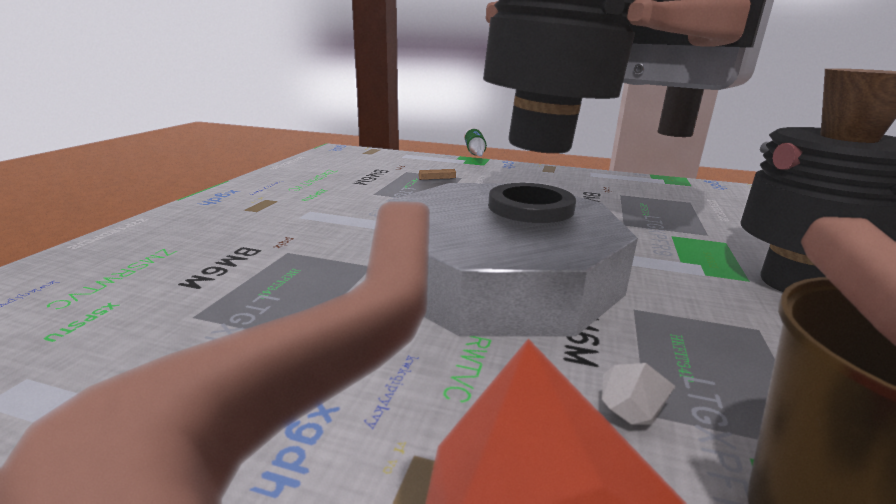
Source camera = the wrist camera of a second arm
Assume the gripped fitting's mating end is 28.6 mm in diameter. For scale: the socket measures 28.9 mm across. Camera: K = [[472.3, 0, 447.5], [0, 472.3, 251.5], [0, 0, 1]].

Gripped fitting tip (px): x=539, y=145
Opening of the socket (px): x=532, y=194
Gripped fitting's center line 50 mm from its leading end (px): x=561, y=23
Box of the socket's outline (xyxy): [502, 186, 562, 204]
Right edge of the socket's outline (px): x=562, y=197
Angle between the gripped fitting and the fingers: 89°
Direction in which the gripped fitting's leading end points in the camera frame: [-0.10, 0.89, 0.44]

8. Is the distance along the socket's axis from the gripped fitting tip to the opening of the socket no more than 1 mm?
No
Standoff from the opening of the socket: 2.52 cm

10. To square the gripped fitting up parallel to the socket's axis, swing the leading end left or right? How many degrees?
Right, 4°

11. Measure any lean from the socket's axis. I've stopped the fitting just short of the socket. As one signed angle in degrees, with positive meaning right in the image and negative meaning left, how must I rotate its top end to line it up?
-4°
